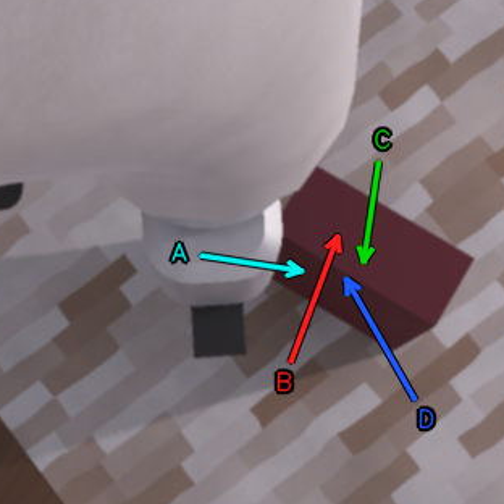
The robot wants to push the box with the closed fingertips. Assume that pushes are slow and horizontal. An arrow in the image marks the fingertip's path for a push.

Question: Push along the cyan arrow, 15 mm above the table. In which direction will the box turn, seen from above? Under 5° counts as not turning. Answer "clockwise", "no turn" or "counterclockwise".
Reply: no turn
